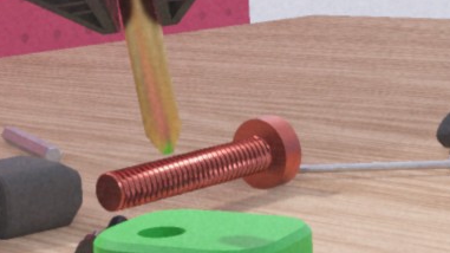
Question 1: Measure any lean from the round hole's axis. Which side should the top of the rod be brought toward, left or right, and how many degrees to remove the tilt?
Right, 8.2°
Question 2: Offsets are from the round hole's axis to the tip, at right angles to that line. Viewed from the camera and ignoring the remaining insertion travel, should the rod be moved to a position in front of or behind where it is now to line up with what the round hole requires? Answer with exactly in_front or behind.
in_front
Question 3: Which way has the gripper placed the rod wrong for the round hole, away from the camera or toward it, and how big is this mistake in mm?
Away from the camera, 3 mm.
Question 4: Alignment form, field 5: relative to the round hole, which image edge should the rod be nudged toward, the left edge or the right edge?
Left edge
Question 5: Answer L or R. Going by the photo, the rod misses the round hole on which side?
R
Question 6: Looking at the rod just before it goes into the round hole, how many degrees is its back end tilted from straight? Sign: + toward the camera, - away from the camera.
-4.1°
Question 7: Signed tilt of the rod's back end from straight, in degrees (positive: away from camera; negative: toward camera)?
+4.1°
